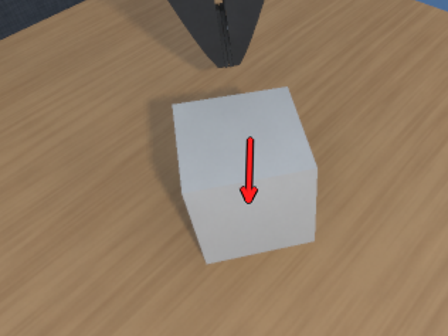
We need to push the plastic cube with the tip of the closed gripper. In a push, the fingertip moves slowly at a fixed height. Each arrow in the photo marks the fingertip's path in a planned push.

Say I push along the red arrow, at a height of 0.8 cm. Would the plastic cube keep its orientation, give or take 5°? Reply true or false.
true
